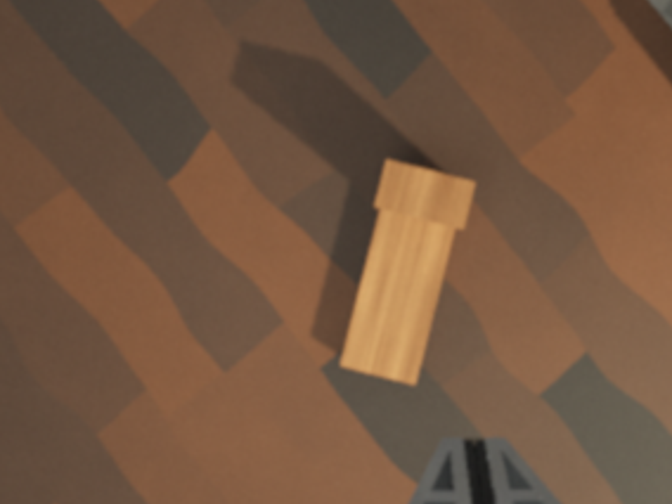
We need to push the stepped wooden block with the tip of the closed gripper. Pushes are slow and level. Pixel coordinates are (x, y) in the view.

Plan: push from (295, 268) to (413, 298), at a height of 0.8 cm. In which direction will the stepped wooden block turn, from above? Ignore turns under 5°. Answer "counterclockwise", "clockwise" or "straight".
counterclockwise
